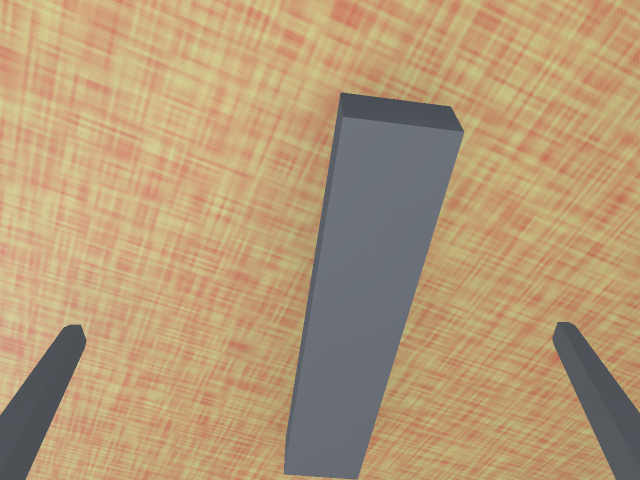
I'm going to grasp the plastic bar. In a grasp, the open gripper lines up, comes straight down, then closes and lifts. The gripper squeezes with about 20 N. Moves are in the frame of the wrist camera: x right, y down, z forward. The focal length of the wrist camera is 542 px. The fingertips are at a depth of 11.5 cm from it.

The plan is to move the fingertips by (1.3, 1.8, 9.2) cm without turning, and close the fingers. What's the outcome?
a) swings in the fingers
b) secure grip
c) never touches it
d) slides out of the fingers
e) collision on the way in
b

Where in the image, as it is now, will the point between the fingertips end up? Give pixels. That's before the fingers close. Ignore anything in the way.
(354, 339)

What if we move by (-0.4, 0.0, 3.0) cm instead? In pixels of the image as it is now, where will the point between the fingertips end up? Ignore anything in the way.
(302, 312)

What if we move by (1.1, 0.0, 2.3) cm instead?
(363, 316)
